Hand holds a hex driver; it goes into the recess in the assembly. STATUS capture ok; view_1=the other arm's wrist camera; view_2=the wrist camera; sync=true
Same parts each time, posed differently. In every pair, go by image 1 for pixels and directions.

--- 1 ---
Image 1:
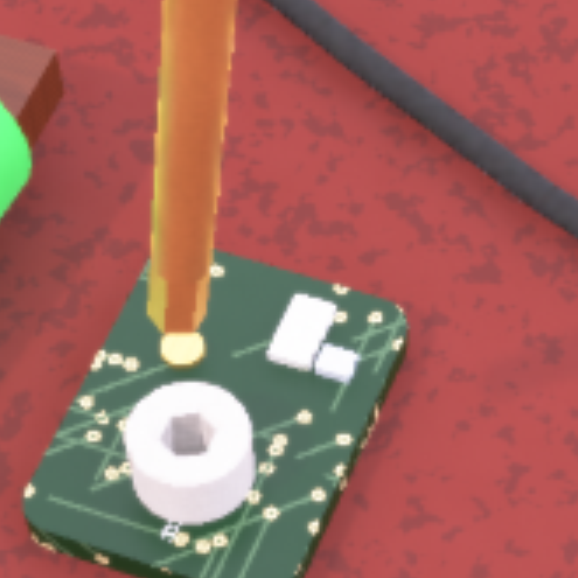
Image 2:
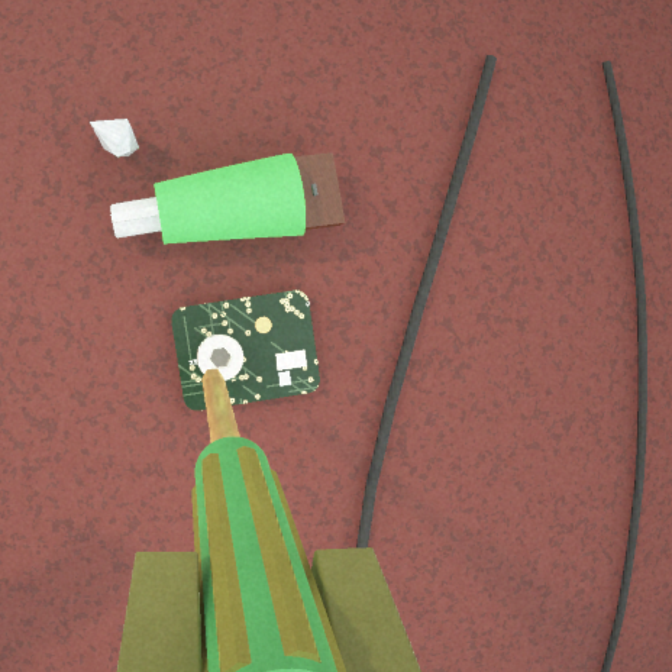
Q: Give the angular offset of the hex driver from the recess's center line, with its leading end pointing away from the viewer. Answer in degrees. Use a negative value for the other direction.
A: 6

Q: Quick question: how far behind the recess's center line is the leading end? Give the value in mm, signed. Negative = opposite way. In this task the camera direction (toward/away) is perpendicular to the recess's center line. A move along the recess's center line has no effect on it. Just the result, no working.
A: -5.8

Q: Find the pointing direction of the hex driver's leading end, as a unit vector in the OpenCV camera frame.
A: [-0.13, 0.36, 0.93]

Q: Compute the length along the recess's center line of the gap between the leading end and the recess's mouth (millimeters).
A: 28.2 mm

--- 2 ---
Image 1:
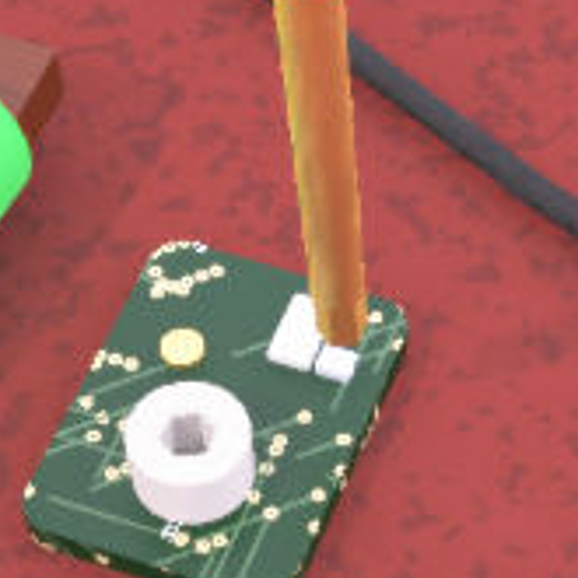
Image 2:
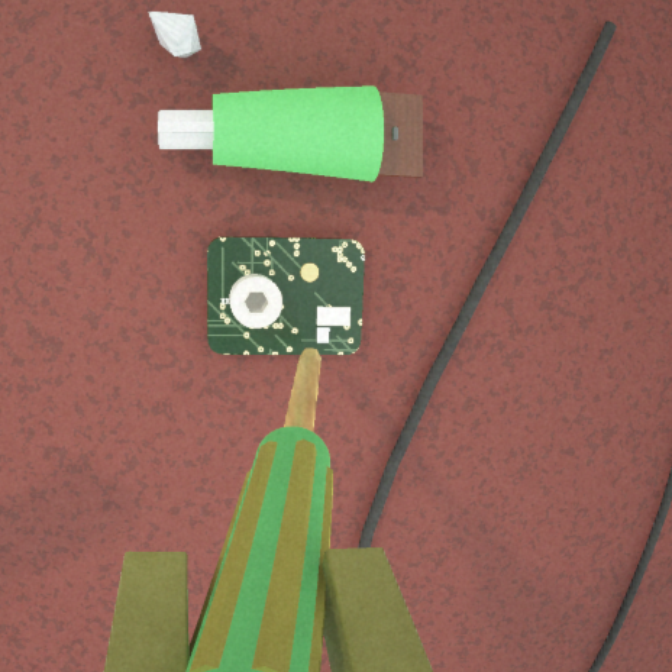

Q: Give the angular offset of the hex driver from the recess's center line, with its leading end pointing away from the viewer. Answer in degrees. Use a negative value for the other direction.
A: 11

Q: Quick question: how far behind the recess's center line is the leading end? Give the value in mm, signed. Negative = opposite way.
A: 7.1

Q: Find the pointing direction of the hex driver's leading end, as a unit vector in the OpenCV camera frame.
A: [0.03, 0.24, 0.97]

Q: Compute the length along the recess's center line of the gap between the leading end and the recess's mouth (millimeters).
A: 8.0 mm

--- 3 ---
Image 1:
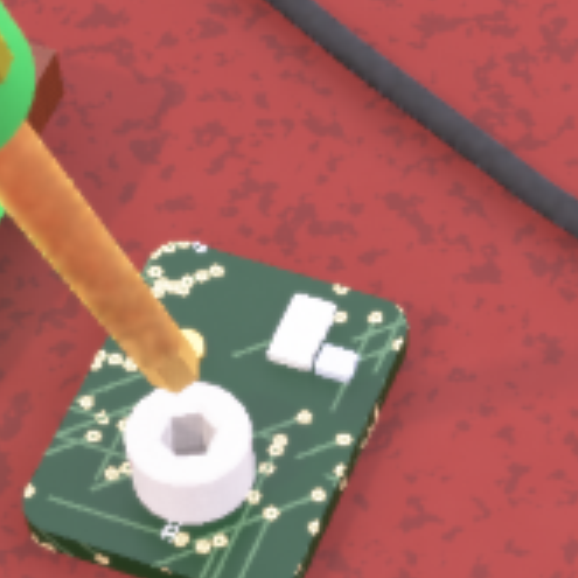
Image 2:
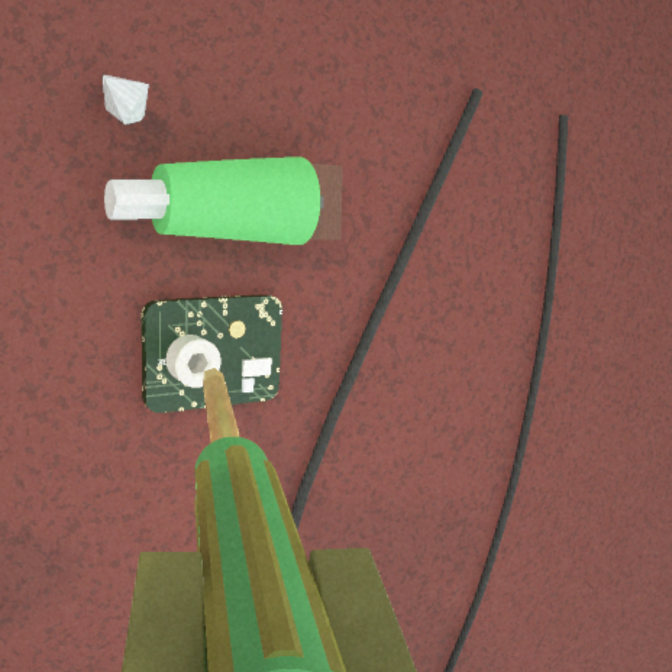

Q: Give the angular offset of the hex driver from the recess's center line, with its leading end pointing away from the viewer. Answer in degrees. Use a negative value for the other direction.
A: 18

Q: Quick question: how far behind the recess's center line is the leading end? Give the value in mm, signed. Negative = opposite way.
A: -1.7

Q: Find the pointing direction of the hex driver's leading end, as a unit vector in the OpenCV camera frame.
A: [0.15, 0.10, 0.98]

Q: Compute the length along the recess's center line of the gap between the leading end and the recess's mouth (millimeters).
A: 13.9 mm
